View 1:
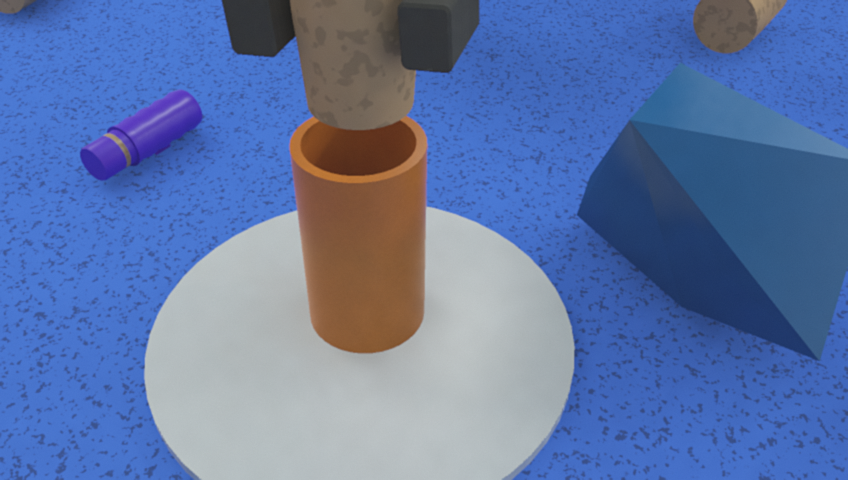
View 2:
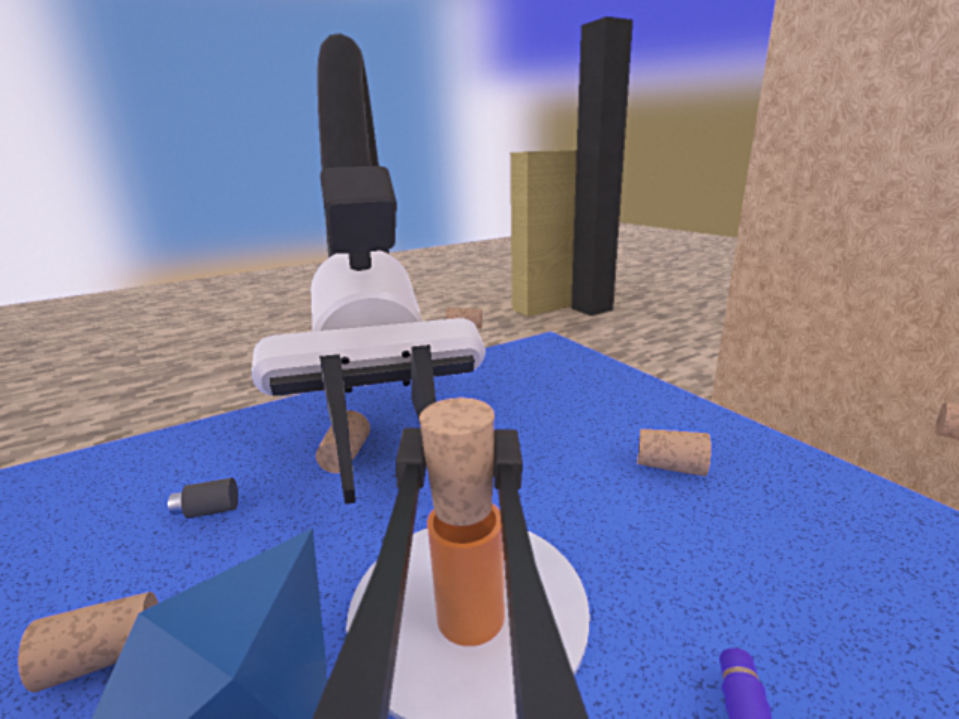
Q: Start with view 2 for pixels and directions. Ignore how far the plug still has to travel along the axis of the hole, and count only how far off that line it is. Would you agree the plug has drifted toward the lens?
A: Yes
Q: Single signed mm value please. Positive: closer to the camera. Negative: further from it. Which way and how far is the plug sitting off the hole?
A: 1.8
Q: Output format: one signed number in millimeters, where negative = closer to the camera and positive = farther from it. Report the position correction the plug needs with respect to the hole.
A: 1.8
